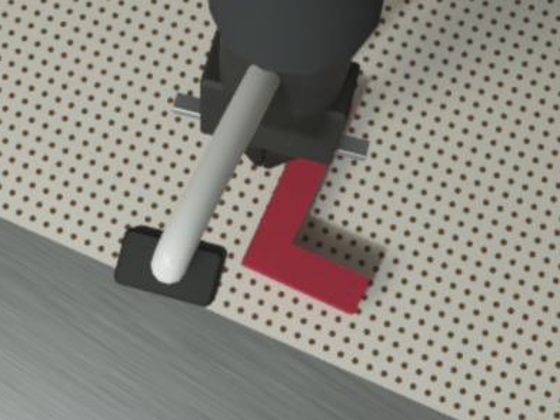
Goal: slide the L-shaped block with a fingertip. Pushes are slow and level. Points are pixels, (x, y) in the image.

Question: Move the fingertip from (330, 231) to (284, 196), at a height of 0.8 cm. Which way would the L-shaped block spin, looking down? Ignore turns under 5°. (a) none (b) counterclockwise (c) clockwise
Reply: a
